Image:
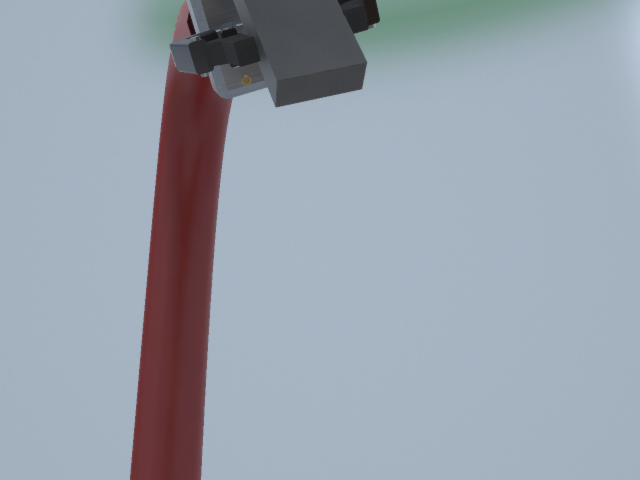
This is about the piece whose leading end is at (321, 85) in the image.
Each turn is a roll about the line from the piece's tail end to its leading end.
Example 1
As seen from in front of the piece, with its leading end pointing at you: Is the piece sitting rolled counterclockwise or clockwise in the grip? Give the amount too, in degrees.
Clockwise, 6 degrees
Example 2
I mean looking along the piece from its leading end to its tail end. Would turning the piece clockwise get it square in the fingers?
No
